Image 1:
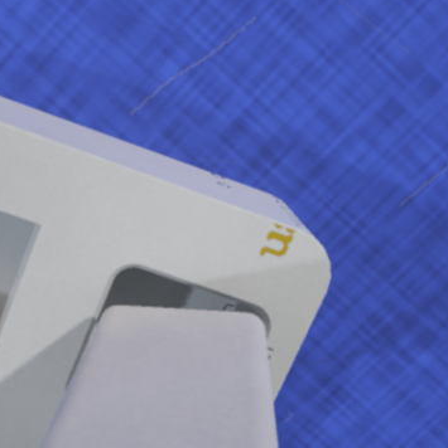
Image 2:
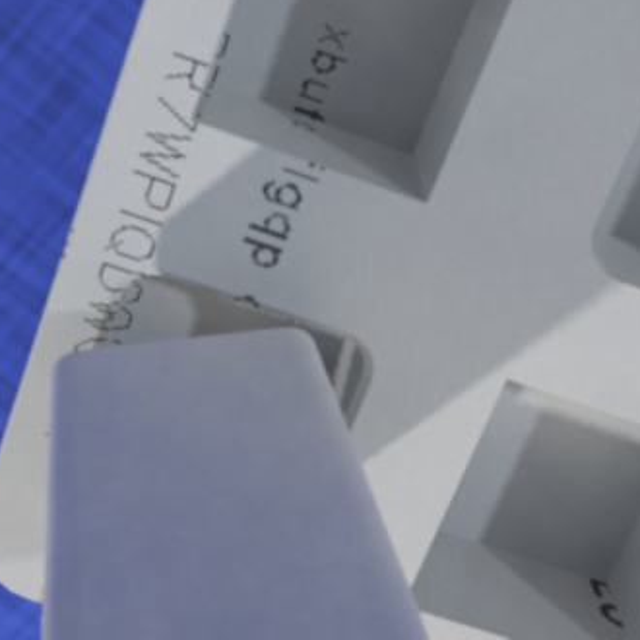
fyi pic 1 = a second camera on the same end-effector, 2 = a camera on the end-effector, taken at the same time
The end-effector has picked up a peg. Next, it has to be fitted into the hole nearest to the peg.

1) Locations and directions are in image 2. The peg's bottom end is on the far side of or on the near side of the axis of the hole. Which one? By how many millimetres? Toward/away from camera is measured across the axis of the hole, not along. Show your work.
Image 2: tip at [190, 442], hole at [212, 419]
Image 1: tip at [181, 382], hole at [166, 359]
Let g be the gap along the axis, d the offset away from image 2's camera, and s the offset to the right in image 2
s ≈ -1.7 mm
In image 2 it looks 2.5 mm out along the axis: 0.49 g + 0.87 d + 0.01 s = 2.5
In image 1 it looks 3.7 mm out along the axis: 0.49 g - 0.8 d - 0.35 s = 3.7
Solving: g = 5.8 mm, d = -0.4 mm
Answer: near side, 0.4 mm
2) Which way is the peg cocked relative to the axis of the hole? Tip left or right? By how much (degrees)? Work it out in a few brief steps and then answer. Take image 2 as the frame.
Tip at [190, 442]
20 mm back along its center line: [214, 588]
If it were straight, that would be at [162, 575]
The difference has a component of 52.9 px right
At about 12.83 px/mm, that's 52.9 / 12.83 = 4.1 mm
Its tail end leans asin(4.1 / 20) = 12° that way, so its tip points left
Answer: left, 12°
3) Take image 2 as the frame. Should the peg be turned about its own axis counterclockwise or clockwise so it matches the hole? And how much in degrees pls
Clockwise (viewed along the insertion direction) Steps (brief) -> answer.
Across its tip, its midline runs from [73, 457] to [302, 428]
Matched to the hole, that would run from [78, 420] to [295, 463]
So it's rolled about 21° counterclockwise
Answer: clockwise, 21°
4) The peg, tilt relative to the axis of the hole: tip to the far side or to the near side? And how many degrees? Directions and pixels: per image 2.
near side, 2°
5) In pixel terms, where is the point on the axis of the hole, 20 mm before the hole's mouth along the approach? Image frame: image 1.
[183, 436]
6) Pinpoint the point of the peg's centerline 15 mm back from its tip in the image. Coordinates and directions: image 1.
[173, 434]
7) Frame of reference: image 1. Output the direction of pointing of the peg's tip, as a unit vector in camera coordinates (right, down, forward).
[0.19, -0.15, 0.97]
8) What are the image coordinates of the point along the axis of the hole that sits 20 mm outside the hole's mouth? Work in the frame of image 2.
[191, 538]
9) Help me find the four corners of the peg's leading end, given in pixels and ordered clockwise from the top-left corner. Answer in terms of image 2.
[62, 357], [300, 330], [304, 519], [84, 551]
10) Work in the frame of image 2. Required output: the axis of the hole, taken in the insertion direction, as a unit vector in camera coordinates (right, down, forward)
[-0.02, -0.30, 0.95]
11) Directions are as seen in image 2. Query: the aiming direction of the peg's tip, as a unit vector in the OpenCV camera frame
[-0.21, -0.37, 0.91]
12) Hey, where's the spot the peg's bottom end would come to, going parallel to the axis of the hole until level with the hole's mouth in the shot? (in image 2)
[196, 413]
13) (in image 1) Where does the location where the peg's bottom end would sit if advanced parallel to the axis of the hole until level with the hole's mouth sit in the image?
[176, 363]
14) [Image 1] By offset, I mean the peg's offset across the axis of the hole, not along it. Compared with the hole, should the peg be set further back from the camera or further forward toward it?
Further forward
